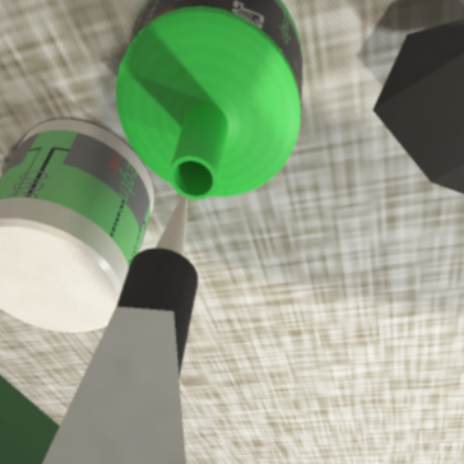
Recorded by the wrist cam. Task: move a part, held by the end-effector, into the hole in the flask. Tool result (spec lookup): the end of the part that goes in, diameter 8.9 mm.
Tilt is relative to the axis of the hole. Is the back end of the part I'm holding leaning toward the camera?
Yes.
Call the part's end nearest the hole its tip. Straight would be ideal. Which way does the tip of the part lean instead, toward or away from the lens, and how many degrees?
Away from the lens, 2°
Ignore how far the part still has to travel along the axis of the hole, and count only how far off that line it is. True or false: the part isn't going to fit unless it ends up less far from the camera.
False
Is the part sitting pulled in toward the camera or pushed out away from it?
Pulled in toward the camera, 9 mm.
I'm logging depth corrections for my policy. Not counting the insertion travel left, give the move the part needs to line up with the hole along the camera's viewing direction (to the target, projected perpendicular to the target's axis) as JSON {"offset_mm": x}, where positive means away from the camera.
{"offset_mm": 9}
